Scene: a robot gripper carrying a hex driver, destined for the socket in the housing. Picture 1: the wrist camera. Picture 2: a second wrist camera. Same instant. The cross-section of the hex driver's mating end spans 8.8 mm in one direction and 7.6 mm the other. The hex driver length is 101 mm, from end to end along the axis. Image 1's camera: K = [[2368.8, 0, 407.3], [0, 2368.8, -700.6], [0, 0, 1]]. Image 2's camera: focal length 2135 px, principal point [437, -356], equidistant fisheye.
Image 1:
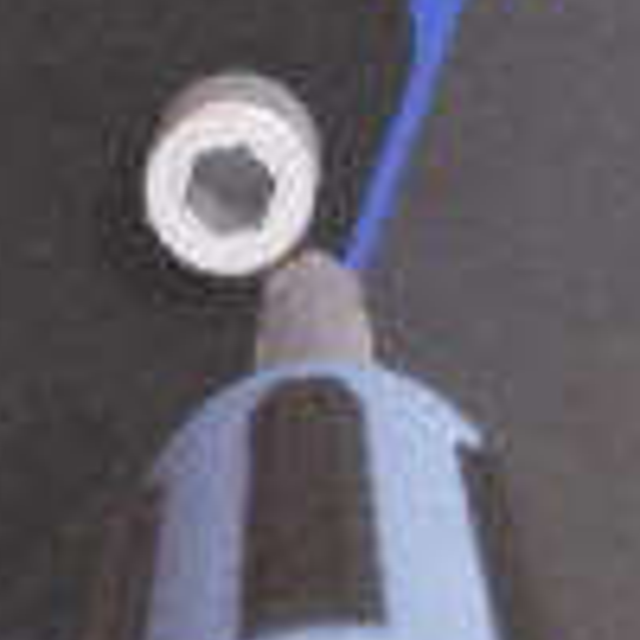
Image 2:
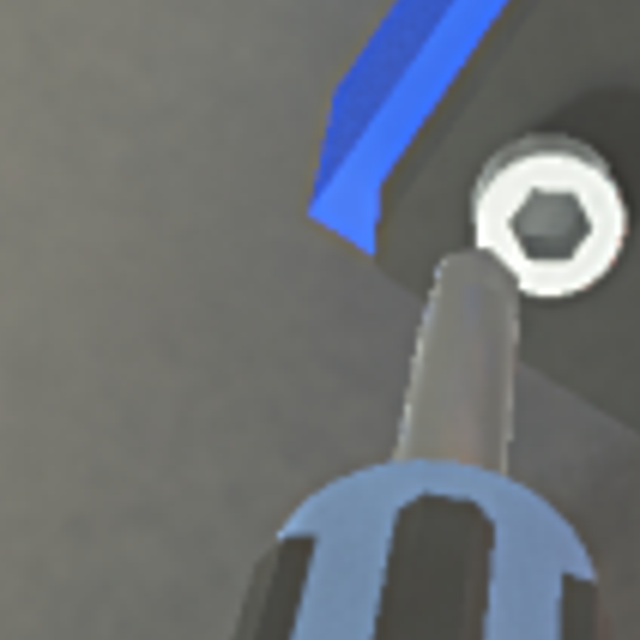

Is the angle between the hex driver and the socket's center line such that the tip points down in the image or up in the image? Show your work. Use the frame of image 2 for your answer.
Tip at [476, 284]
50 mm back along its center line: [438, 548]
If it were straight, that would be at [491, 477]
The difference has a component of 73.8 px down in the image
At about 12.37 px/mm, that's 73.8 / 12.37 = 6.0 mm
Its back end leans asin(6.0 / 50) = 7° that way, so its tip points up in the image
So: Up

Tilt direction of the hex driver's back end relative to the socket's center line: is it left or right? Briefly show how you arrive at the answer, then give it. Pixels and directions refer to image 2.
Tip at [476, 284]
50 mm back along its center line: [438, 548]
If it were straight, that would be at [491, 477]
The difference has a component of 53.0 px left
At about 13.78 px/mm, that's 53.0 / 13.78 = 3.8 mm
Its back end leans asin(3.8 / 50) = 4° that way, so its tip points right
So: Left

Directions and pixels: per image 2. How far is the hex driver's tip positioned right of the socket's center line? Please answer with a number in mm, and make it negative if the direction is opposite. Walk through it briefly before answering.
Tip at [476, 284], socket at [550, 225]
Gap along the axis ≈ 27.0 mm
Pushed straight in, it lands at [470, 213]
Its miss has a component of 80.5 px left
Scale that way ≈ 9.33 px/mm
Offset = 80.5 / 9.33 = 8.6 mm
So: -8.6

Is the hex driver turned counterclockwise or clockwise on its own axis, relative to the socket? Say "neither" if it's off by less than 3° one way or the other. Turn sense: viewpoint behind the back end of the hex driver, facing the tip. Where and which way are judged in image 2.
Counterclockwise

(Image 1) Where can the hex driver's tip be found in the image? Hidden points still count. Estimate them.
[312, 301]

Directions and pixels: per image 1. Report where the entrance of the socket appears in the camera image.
[229, 190]

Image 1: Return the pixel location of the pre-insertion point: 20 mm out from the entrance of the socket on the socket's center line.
[212, 275]

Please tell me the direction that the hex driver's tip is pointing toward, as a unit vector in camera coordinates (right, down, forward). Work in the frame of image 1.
[-0.05, 0.15, 0.99]

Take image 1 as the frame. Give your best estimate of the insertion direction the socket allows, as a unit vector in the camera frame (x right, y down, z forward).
[-0.01, 0.01, 1.00]

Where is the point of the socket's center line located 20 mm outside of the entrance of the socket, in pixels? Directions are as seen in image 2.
[562, 277]

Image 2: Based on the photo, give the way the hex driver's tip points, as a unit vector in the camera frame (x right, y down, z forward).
[0.07, -0.11, 0.99]

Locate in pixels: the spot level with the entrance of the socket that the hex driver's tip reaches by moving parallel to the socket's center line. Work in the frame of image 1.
[322, 183]

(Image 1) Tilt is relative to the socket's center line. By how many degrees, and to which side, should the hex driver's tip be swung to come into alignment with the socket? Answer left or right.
2 degrees, right

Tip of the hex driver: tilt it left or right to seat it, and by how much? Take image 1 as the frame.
Right by 2°
